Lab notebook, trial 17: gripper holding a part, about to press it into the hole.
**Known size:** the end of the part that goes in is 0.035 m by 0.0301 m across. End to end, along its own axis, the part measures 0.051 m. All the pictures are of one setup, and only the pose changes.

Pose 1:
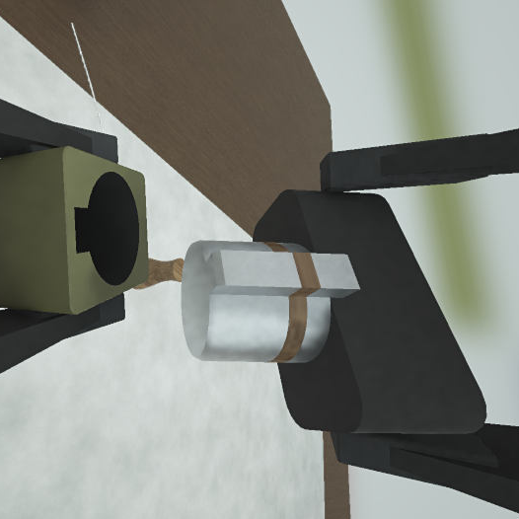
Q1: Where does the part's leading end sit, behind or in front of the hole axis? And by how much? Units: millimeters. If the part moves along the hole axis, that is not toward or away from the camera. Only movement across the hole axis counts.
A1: 0.2 mm in front
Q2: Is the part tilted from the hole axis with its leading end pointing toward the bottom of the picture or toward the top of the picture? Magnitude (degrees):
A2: 2° up
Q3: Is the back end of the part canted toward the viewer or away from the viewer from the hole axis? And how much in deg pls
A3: 28° away

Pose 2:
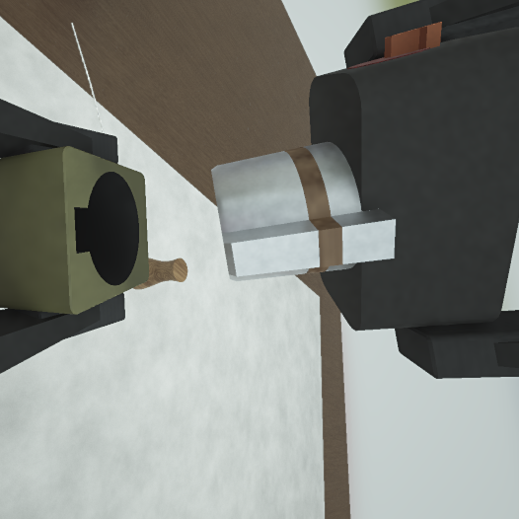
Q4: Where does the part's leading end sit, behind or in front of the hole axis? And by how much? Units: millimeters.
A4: 2.3 mm behind
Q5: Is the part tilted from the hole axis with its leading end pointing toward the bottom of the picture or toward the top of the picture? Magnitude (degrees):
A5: 7° down
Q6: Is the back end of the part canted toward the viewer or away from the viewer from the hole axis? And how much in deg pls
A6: 8° away
